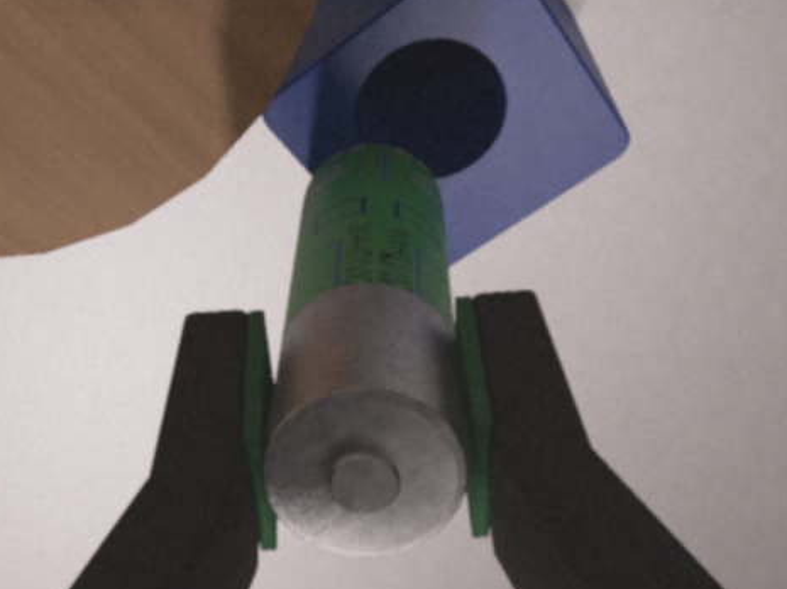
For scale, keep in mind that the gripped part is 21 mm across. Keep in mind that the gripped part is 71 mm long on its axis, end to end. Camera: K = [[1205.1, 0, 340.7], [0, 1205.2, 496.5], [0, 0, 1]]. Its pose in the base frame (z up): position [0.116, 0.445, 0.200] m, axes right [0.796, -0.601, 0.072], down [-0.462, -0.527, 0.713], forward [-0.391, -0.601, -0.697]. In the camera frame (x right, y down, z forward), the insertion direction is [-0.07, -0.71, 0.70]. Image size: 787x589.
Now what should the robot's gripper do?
Swing the gripped part's back end 4 degrees right and 11 degrees to the far side, pivoting on its tip. Shift the gripped part 11 mm right and 11 mm to the near side. Then slide it straight in.

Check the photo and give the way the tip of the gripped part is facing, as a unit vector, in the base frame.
[-0.02, -0.20, -0.98]

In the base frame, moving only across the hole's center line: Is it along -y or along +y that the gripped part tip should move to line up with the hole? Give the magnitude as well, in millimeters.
+y, 6 mm

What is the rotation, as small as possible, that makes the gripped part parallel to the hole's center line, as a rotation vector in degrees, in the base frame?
[12, -1, 0]

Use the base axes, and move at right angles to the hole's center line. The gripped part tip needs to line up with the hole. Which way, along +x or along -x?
+x
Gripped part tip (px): (372, 212)
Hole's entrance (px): (431, 112)
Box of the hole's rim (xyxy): [354, 37, 507, 180]
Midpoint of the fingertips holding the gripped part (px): (362, 358)
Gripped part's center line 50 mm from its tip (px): (367, 380)
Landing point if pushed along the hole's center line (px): (370, 197)
